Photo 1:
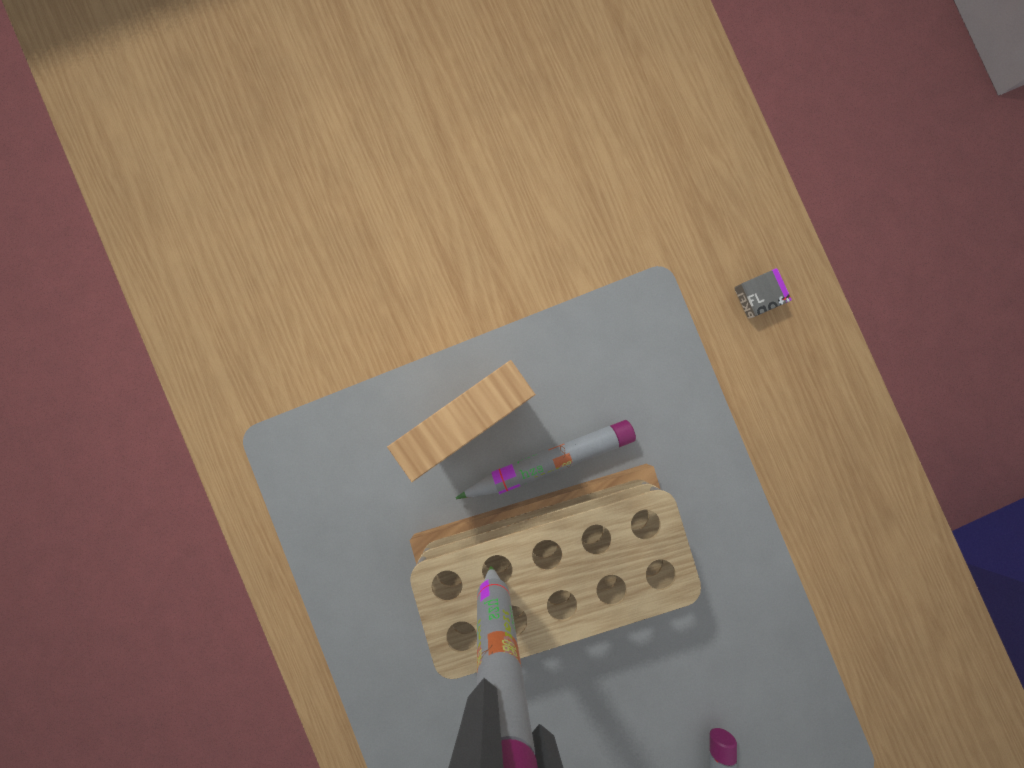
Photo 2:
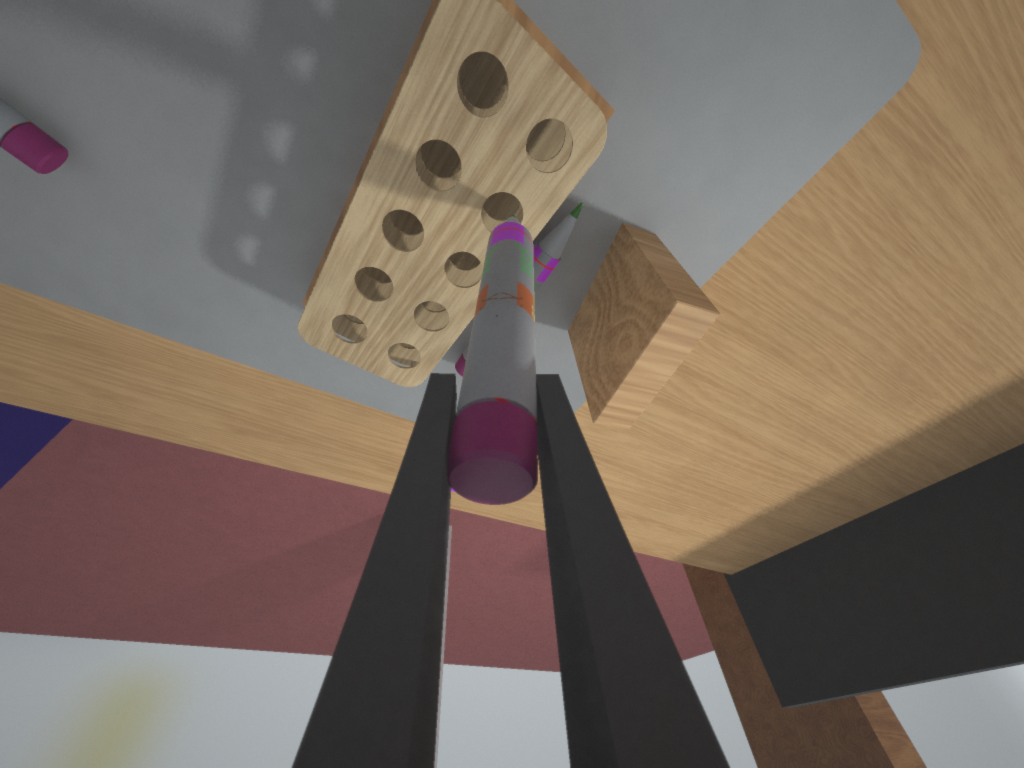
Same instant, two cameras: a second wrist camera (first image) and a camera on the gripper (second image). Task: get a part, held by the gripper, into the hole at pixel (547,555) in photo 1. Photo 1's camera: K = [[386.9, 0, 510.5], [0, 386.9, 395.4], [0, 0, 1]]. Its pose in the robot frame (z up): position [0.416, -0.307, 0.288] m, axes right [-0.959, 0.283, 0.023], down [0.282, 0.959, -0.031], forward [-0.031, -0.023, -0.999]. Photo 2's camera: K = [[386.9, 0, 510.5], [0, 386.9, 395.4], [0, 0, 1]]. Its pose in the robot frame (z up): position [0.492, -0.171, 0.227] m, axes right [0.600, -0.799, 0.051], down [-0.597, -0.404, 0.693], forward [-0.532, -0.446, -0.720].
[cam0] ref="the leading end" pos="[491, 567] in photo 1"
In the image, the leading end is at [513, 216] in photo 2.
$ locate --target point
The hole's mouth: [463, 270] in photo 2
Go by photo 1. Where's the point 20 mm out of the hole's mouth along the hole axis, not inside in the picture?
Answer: [551, 568]
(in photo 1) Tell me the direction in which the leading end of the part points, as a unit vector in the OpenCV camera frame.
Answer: [-0.09, -0.02, 1.00]
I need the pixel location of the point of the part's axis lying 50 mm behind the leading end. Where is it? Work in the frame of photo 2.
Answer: [508, 267]
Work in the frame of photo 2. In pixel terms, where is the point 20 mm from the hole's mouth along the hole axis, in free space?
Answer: [462, 290]
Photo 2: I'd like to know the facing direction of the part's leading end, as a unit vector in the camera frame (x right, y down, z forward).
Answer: [0.03, -0.69, 0.72]
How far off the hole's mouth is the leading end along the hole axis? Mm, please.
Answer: 2.4 mm
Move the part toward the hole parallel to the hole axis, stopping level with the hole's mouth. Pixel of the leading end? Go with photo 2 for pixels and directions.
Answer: [512, 214]
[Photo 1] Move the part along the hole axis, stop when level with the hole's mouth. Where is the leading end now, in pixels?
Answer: [491, 566]
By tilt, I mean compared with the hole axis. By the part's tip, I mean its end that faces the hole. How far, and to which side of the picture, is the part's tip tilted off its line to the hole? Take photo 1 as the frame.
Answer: 3.4° to the left
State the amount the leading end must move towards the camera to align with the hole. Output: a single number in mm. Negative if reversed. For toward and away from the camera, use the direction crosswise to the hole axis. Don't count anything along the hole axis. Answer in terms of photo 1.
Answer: 2.4
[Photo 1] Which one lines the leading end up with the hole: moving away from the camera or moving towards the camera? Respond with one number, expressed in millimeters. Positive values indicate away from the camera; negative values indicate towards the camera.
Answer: -2.4
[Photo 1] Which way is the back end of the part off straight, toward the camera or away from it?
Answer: Away from the camera, by 3.4°.
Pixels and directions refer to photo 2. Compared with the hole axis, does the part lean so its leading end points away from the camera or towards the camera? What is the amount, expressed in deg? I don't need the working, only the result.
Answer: 0.0°
